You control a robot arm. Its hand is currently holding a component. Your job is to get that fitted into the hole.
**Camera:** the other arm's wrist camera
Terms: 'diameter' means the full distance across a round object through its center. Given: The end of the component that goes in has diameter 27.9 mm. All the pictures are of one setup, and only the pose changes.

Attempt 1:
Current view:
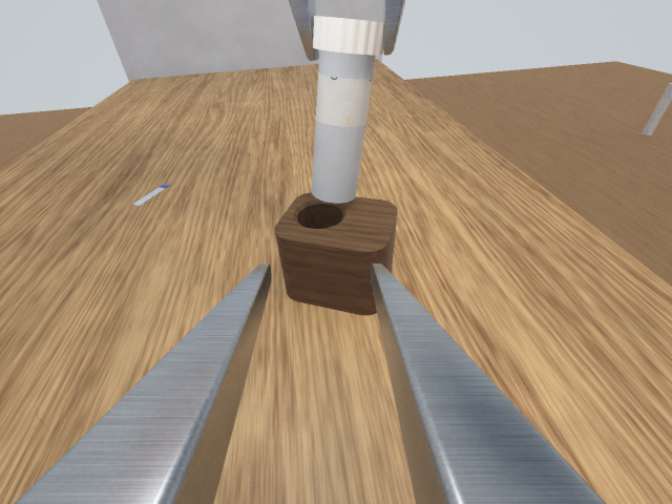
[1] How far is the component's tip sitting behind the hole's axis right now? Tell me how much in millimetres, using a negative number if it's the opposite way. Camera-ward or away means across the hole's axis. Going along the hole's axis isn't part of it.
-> 11
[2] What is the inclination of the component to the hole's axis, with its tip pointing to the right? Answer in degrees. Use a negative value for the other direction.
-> -8
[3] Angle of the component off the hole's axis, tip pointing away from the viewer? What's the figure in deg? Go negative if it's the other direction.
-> -5

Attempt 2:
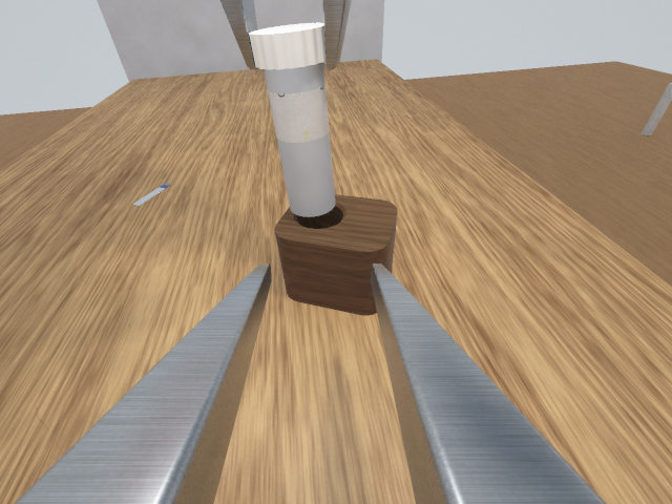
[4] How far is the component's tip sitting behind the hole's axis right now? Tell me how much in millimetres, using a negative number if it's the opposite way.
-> 2
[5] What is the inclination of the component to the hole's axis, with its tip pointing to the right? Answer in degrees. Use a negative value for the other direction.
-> 2
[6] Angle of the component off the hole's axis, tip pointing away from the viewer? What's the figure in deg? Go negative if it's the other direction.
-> -1

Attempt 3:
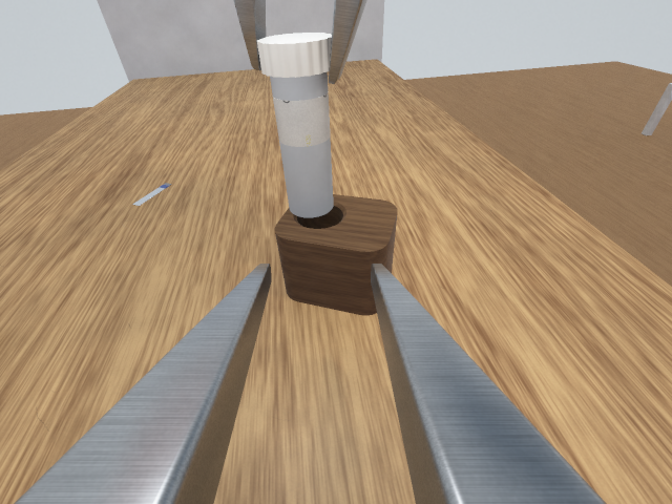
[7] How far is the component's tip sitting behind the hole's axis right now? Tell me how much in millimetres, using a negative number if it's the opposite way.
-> 8
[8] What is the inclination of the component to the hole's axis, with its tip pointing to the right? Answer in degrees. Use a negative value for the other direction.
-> 0
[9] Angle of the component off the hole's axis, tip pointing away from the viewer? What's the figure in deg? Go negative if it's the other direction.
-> 0

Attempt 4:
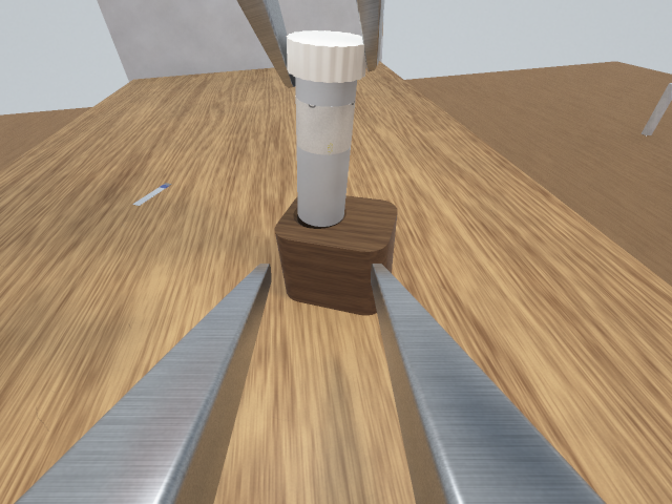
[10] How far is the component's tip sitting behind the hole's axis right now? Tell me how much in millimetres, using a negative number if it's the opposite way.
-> -3
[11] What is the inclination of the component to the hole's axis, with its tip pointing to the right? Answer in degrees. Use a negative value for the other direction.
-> -5
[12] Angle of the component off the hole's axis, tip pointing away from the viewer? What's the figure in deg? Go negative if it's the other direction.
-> 3

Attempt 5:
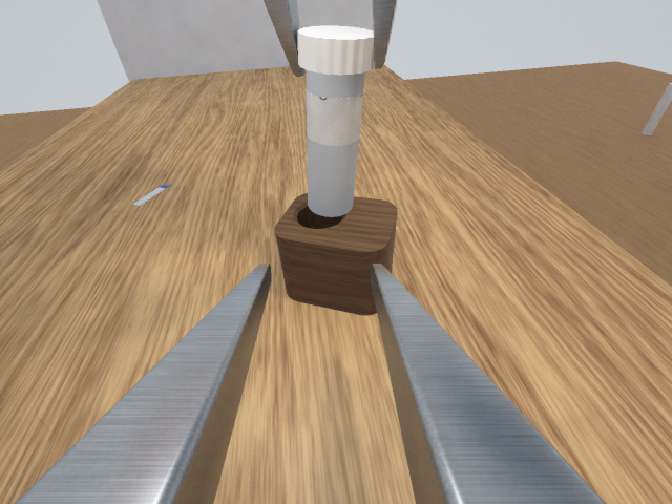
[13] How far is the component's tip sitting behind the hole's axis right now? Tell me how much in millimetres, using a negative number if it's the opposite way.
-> 5
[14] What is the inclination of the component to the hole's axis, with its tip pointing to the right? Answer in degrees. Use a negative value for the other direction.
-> -5
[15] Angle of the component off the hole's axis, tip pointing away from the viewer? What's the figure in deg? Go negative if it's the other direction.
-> 2

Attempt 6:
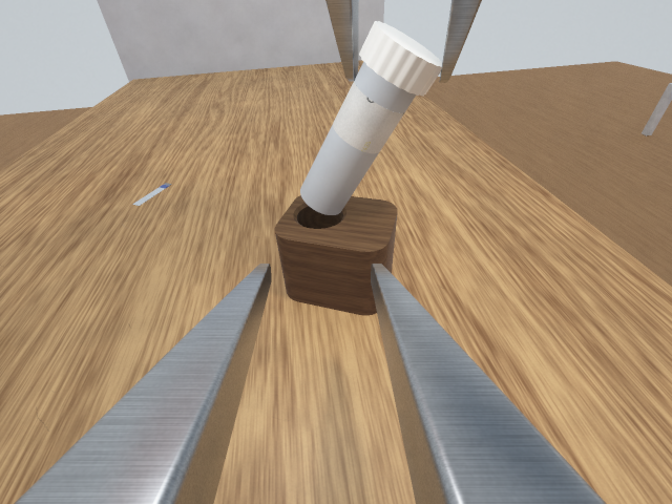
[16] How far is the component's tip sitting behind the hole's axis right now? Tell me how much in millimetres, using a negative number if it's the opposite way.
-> 1
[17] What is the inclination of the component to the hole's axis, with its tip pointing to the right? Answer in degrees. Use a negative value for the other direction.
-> -28
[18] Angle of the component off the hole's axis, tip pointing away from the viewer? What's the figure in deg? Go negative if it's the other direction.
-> 8

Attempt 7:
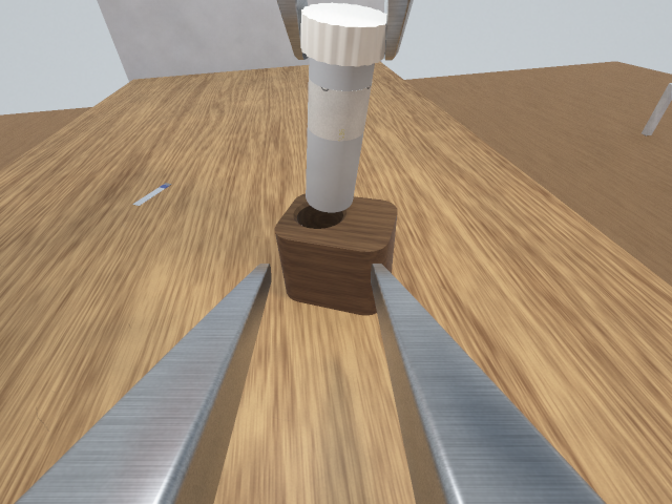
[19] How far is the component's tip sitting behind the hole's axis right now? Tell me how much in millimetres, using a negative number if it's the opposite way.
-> -1
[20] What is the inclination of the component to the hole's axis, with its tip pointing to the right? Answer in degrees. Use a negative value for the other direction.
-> -7
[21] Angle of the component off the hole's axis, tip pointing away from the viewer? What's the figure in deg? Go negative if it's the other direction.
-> 9

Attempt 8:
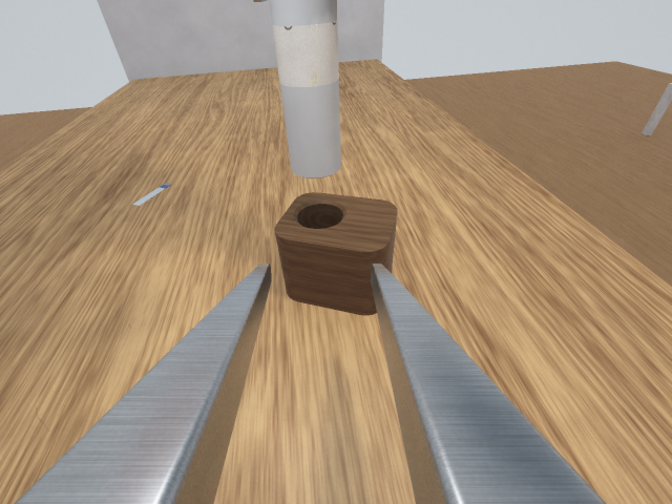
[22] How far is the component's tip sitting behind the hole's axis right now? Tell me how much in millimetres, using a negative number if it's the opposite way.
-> 0
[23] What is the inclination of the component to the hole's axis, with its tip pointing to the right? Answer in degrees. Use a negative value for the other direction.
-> 0
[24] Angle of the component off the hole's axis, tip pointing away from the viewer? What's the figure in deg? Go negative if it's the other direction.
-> 0
